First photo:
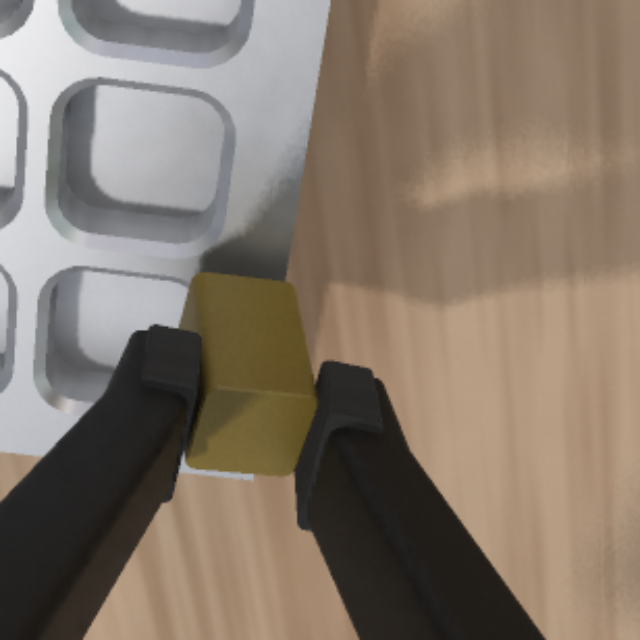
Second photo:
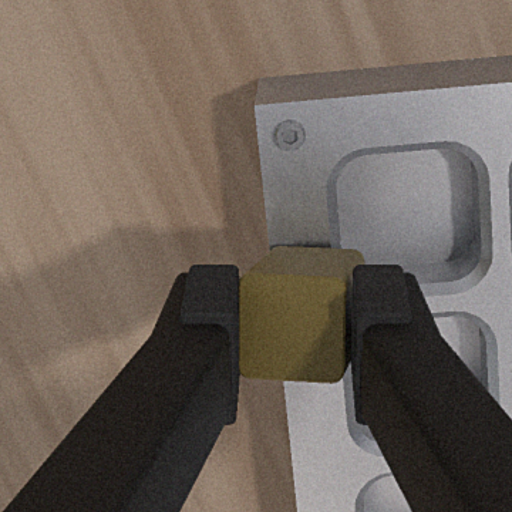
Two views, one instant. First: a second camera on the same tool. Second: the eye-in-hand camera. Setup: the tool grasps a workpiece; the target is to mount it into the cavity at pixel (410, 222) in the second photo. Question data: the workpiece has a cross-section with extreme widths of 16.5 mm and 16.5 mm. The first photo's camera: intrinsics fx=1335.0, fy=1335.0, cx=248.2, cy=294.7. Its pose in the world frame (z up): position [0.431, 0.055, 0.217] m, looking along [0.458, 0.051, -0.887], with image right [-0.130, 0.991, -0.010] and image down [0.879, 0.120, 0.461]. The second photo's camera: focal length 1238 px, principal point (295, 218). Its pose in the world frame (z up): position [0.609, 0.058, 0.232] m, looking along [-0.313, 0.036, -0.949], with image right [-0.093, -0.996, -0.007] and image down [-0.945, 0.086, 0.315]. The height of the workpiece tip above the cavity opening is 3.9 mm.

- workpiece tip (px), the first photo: (234, 316)
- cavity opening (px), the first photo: (121, 347)
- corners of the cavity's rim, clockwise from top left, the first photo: (50, 271), (204, 290), (187, 419), (41, 402)
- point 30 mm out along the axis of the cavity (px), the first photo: (101, 452)
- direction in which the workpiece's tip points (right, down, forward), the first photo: [-0.10, -0.63, 0.77]
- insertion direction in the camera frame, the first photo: [0.01, -0.46, 0.89]
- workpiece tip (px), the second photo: (316, 294)
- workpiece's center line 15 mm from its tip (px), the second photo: (302, 313)
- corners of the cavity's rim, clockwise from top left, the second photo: (333, 160), (477, 148), (484, 282), (345, 294)
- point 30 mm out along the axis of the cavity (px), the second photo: (426, 286)
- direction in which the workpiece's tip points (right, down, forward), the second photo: [0.16, -0.14, 0.98]
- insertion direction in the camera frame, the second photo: [0.01, -0.31, 0.95]
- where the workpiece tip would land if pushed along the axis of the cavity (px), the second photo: (315, 286)
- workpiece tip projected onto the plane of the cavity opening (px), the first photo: (234, 304)

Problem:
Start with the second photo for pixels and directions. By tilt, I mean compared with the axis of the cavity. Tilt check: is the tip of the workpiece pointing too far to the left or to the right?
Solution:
right

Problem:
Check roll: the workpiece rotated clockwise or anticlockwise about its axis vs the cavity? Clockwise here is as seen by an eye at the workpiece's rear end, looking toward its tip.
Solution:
clockwise

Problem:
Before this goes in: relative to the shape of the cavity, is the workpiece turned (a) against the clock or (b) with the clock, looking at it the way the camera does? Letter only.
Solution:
b

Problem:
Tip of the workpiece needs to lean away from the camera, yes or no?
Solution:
No

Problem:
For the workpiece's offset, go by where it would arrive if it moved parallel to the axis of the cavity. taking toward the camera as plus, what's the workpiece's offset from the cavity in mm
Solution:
-9 mm

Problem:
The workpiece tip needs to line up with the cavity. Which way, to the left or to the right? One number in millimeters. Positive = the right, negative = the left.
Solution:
18

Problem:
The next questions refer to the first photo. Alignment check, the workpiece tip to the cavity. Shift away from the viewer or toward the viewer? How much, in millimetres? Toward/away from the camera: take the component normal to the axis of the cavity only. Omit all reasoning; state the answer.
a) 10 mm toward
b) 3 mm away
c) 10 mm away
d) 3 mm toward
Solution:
c

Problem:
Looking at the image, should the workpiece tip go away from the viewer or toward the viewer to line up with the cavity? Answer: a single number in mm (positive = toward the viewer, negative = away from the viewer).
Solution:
-10

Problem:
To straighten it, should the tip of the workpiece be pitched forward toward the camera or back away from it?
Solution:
The tip should be pitched back away from the camera.

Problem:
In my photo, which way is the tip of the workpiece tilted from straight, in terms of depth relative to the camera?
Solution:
Toward the camera
